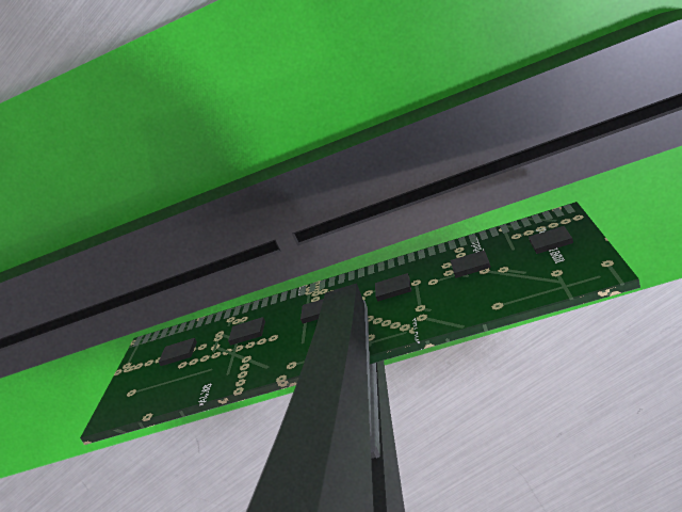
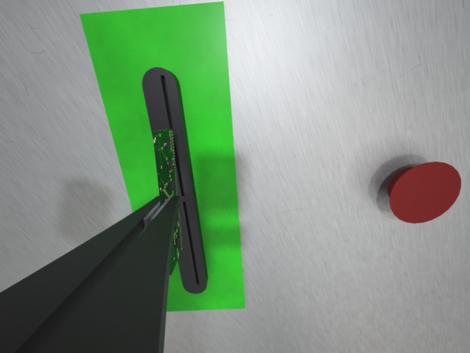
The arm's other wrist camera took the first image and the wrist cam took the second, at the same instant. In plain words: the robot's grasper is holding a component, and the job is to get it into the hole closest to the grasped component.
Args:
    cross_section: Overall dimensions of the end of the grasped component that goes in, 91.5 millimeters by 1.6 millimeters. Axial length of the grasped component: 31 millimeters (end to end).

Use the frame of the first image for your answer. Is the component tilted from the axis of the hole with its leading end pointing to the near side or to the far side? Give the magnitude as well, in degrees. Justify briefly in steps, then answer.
If it were straight, the component would be seen about 29° from end-on
It's seen about 28° from end-on
Its tail end leans 29 - 28 = 1° to the near side, so its leading end points to the far side
Final answer: Far side, 1 deg
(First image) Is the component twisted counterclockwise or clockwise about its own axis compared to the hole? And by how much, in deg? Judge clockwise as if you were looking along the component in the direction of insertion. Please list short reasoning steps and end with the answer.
Across its leading end, its midline runs from [145, 337] to [565, 208]
Matched to the hole, that would run from [152, 347] to [561, 195]
So it's rolled about 4° clockwise
Final answer: Clockwise, 4 deg
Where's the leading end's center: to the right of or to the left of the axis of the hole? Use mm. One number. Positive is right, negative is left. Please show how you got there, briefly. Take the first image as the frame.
Leading end at [344, 276], hole at [494, 168]
Gap along the axis ≈ 20.9 mm
Pushed straight in, it lands at [352, 231]
Its miss has a component of 143.5 px left
Scale that way ≈ 4.66 px/mm
Offset = 143.5 / 4.66 = 30.8 mm
Final answer: -30.8
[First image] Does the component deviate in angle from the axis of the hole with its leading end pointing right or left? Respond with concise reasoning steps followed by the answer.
Leading end at [344, 276]
10 mm back along its center line: [343, 301]
If it were straight, that would be at [339, 302]
The difference has a component of 4.0 px right
At about 5.43 px/mm, that's 4.0 / 5.43 = 0.7 mm
Its tail end leans asin(0.7 / 10) = 4° that way, so its leading end points left
Final answer: Left
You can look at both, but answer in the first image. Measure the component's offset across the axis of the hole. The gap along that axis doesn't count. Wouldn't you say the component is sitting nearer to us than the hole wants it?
No
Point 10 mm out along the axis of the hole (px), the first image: [499, 185]
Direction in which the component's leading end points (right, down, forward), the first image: [0.02, -0.44, 0.90]
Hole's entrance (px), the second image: [173, 142]
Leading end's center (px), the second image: [176, 193]
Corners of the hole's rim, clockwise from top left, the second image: [160, 78], [164, 78], [183, 194], [181, 195]
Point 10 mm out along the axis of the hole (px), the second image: [169, 144]
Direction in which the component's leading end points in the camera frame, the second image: [0.00, -0.27, 0.96]
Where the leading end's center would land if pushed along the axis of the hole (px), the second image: [183, 182]
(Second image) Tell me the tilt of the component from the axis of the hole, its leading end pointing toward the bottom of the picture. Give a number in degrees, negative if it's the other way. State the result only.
4
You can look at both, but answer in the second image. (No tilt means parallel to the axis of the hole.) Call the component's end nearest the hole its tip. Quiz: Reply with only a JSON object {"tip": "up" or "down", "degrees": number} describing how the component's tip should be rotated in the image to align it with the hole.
{"tip": "up", "degrees": 4}
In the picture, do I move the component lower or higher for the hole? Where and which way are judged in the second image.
Move it higher in the picture.
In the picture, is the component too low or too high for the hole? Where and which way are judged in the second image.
It's too low in the picture.
